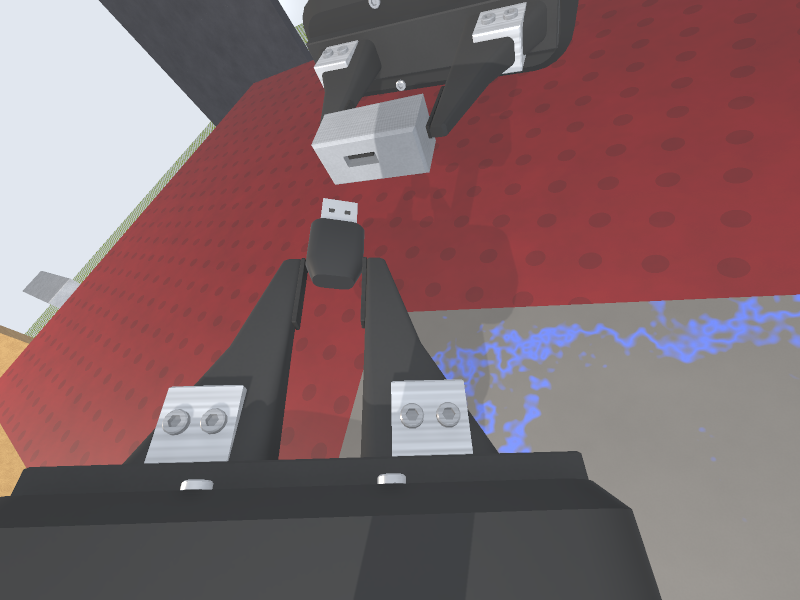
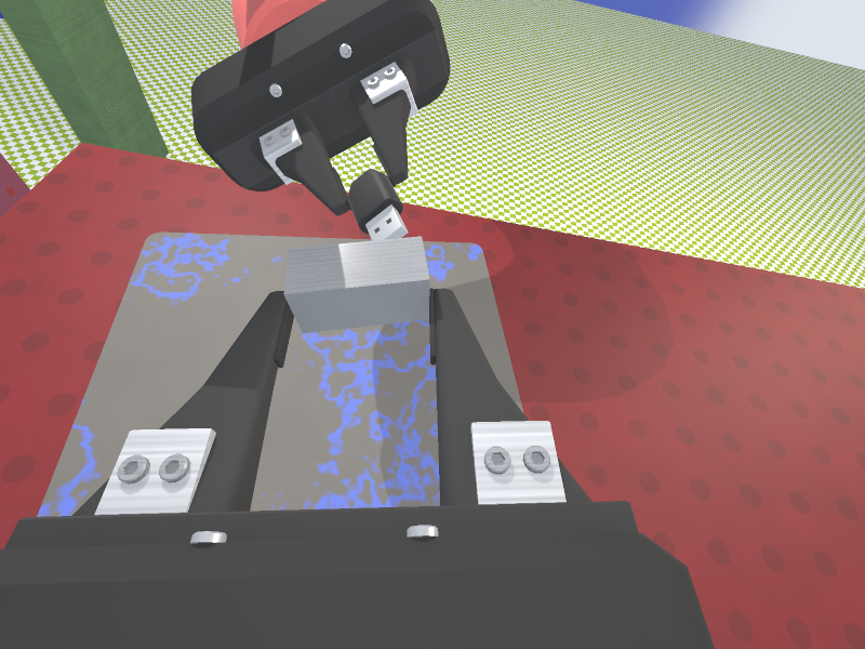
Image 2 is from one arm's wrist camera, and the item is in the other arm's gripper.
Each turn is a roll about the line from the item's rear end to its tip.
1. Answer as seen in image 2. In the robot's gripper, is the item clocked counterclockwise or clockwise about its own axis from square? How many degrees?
Counterclockwise, 12°
